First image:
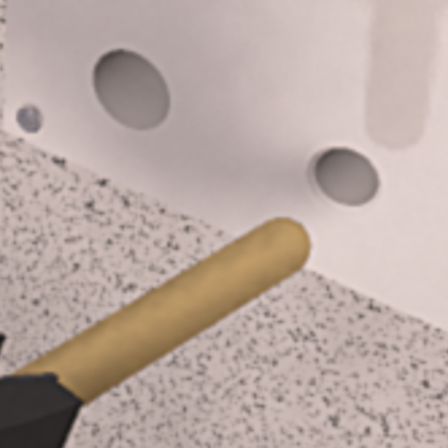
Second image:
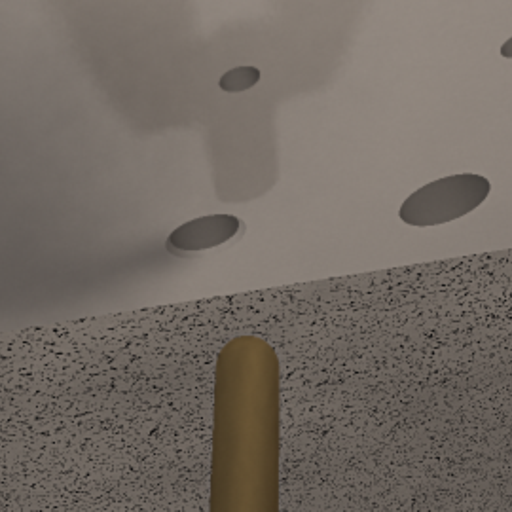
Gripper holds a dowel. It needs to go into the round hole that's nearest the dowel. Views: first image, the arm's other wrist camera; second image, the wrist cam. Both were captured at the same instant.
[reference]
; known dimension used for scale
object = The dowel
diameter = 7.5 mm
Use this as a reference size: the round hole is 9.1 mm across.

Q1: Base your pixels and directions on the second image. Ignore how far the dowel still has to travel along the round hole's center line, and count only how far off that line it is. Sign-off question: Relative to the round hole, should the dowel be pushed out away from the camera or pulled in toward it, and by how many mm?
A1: Out away from the camera, 3.4 mm

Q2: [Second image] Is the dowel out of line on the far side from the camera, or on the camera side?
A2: On the camera side, 3.4 mm.

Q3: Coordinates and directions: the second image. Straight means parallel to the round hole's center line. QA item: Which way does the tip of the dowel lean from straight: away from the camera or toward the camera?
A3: The tip leans 7° away from the camera.

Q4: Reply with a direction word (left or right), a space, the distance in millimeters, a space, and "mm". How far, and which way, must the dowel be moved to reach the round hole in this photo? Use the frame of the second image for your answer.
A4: left 1.7 mm

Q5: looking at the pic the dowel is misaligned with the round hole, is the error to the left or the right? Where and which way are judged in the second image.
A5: to the right

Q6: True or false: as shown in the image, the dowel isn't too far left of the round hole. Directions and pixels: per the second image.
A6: True

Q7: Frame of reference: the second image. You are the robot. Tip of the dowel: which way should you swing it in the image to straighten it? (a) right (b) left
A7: b

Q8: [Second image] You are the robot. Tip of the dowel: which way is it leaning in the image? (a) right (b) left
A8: a

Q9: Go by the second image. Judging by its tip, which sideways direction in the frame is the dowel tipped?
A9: Right
